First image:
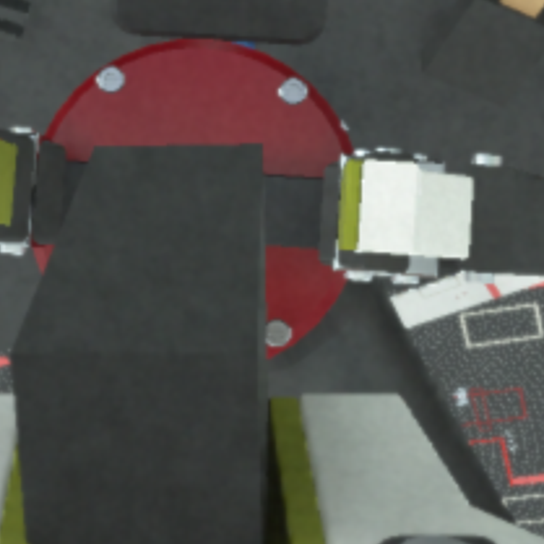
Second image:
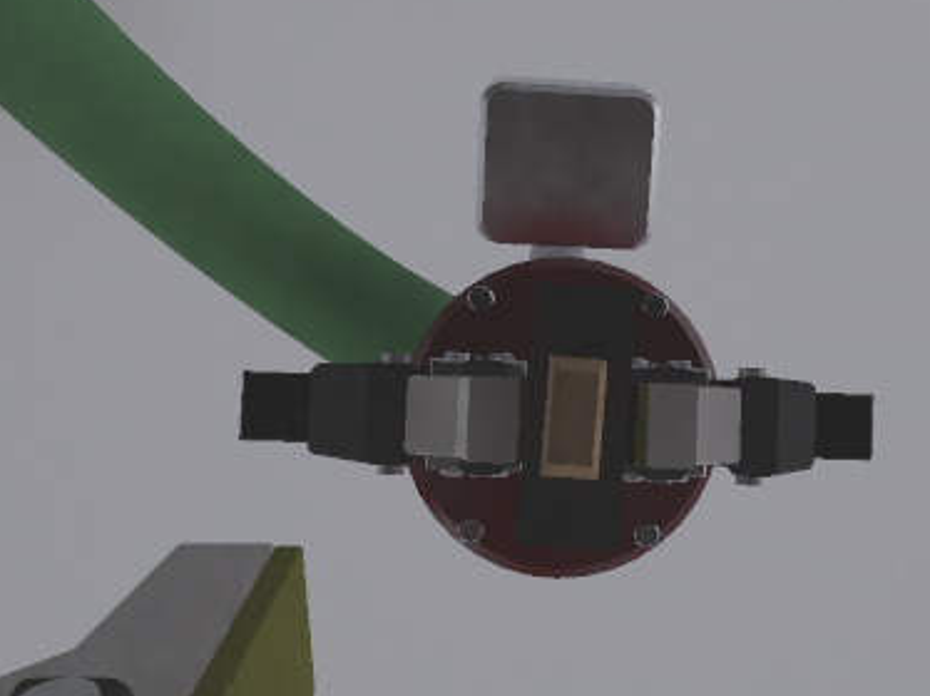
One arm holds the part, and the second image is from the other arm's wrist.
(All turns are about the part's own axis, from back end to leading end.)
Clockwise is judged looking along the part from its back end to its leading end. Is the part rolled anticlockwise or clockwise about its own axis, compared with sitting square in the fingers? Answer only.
Anticlockwise
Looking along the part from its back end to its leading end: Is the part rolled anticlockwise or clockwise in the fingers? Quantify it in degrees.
Anticlockwise, 2 degrees
